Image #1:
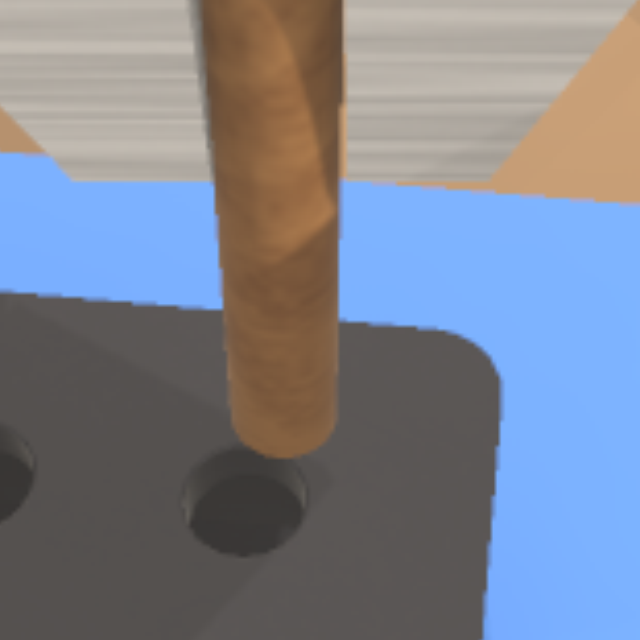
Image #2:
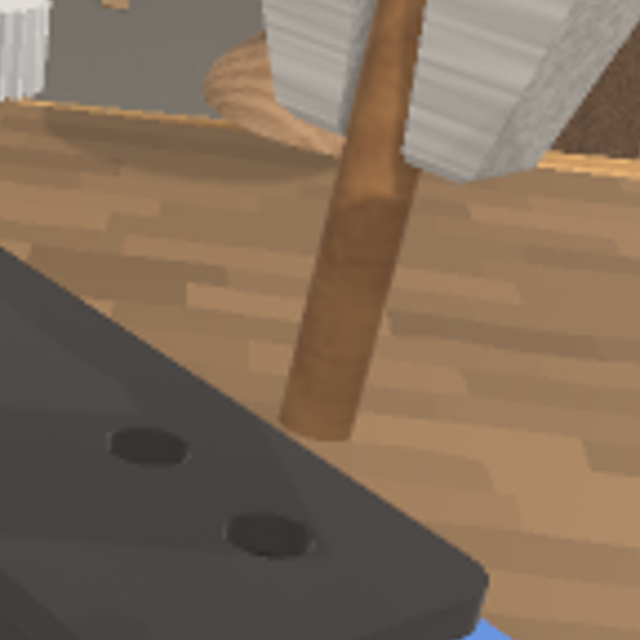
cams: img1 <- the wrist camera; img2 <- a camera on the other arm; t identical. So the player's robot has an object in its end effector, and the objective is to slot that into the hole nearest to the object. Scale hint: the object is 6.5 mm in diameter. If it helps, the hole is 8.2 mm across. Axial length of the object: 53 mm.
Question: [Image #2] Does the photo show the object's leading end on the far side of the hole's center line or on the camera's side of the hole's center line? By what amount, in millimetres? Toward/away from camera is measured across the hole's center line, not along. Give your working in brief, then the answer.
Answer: Image #2: tip at [315, 424], hole at [268, 533]
Image #1: tip at [283, 412], hole at [244, 499]
Let g be the gap along the axis, d the offset away from image #2's camera, and s the offset to the right in image #2
s ≈ 2.3 mm
In image #2 it looks 9.9 mm out along the axis: 0.87 g + 0.49 d = 9.9
In image #1 it looks 5.0 mm out along the axis: 0.44 g + 0.77 d + 0.46 s = 5.0
Solving: g = 12.5 mm, d = -2.0 mm
So: 2.0 mm to the camera's side
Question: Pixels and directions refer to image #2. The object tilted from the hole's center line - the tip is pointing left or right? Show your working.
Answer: Tip at [315, 424]
30 mm back along its center line: [402, 75]
If it were straight, that would be at [382, 74]
The difference has a component of 20.7 px right
At about 13.22 px/mm, that's 20.7 / 13.22 = 1.6 mm
Its top leans asin(1.6 / 30) = 3° that way, so its tip points left
So: Left
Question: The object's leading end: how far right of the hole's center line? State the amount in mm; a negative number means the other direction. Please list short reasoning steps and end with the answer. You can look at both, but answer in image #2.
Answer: Tip at [315, 424], hole at [268, 533]
Gap along the axis ≈ 12.6 mm
Pushed straight in, it lands at [291, 549]
Its miss has a component of 25.4 px right
Scale that way ≈ 11.19 px/mm
Offset = 25.4 / 11.19 = 2.3 mm
So: 2.3
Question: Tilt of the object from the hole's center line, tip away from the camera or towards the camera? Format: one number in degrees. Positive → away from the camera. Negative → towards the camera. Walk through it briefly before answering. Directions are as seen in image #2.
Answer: If it were straight, the object would be seen about 64° from end-on
It's seen about 66° from end-on
Its top leans 66 - 64 = 2° away from the camera, so its tip points towards the camera
So: -2
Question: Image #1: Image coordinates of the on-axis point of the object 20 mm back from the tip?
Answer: [277, 208]
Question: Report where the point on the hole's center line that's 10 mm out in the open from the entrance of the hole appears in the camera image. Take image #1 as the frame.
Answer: [236, 429]
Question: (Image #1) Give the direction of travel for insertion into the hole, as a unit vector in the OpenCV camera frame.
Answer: [0.01, 0.41, 0.91]
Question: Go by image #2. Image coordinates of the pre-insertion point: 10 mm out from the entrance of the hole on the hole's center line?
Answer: [286, 435]
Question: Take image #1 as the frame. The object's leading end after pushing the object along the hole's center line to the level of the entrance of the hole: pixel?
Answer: [290, 502]
